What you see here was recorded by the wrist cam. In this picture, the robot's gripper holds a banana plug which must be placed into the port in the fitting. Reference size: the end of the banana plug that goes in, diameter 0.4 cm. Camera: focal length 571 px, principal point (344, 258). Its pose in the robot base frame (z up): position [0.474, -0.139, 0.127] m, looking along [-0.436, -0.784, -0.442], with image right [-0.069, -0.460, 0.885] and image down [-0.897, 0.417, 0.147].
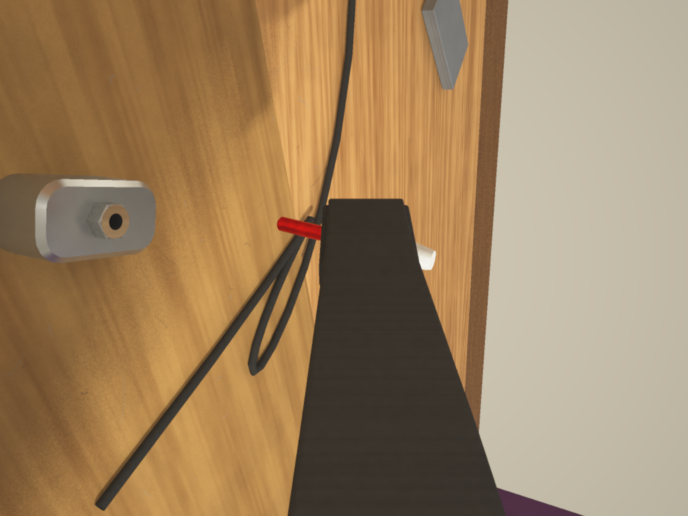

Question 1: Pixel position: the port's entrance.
(115, 221)

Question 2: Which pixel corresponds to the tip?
(279, 223)

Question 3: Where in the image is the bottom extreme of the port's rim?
(114, 230)

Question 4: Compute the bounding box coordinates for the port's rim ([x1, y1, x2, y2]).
[108, 213, 122, 230]

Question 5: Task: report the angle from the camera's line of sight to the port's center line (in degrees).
42

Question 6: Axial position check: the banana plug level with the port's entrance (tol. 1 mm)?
No

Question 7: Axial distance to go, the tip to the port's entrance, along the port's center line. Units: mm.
40.2 mm

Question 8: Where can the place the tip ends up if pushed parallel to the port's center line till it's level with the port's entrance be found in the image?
(169, 207)

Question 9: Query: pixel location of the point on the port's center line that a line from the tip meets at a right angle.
(232, 241)

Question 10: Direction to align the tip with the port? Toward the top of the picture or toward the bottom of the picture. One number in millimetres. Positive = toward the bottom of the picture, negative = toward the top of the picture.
6.5

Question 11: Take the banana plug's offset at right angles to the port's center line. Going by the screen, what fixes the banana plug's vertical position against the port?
Bring it lower

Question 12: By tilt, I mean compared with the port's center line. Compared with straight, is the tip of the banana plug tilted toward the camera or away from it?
The tip is tilted 6° toward the camera.

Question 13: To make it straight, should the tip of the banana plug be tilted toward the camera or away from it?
The tip should be tilted 6° away from the camera.

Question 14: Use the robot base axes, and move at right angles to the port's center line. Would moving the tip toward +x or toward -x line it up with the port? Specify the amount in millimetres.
3.3 mm +x

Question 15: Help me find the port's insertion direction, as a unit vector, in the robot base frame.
[0.00, 0.00, -1.00]

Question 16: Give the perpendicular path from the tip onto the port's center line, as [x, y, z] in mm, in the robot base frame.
[3.3, 20.1, 0.0]

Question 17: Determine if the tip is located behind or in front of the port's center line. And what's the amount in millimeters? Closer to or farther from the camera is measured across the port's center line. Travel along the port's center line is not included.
19.4 mm behind

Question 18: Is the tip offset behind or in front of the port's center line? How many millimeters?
19.4 mm behind

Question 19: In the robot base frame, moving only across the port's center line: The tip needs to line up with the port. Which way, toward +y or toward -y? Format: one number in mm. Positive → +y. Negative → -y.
20.1

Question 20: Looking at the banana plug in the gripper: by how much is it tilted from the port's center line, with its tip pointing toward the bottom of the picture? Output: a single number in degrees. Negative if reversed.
-5

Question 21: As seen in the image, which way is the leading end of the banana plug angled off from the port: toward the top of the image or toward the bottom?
top

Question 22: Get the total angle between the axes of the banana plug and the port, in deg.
8
